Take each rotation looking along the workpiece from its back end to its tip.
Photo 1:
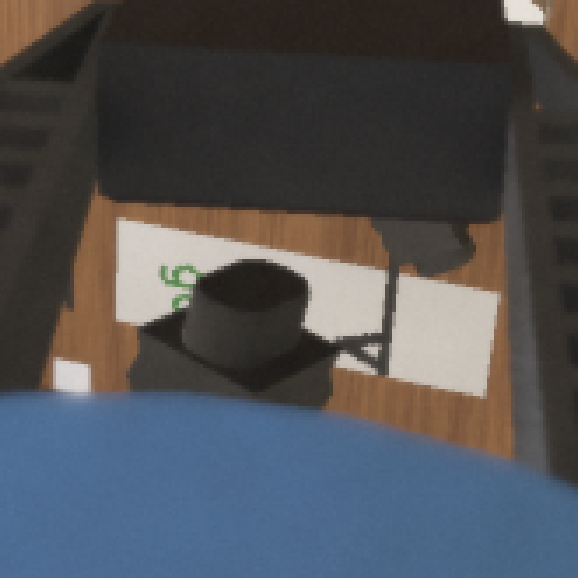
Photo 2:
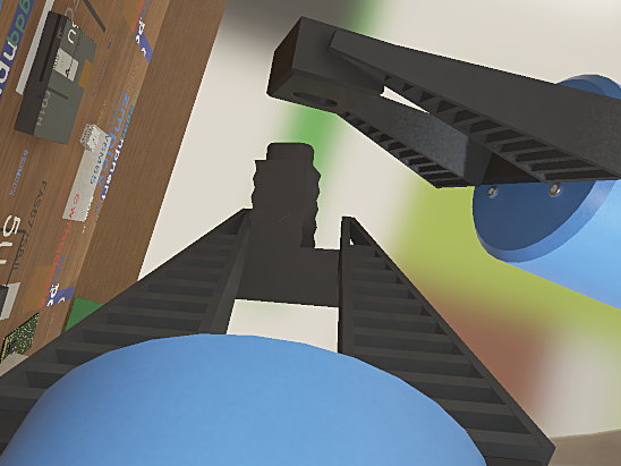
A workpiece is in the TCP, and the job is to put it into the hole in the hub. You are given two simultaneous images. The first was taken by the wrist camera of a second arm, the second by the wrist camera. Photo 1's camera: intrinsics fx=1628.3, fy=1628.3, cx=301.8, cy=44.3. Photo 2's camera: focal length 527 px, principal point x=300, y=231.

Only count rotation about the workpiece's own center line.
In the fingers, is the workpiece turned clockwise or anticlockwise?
anticlockwise
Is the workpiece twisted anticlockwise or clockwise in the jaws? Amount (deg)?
anticlockwise, 14°
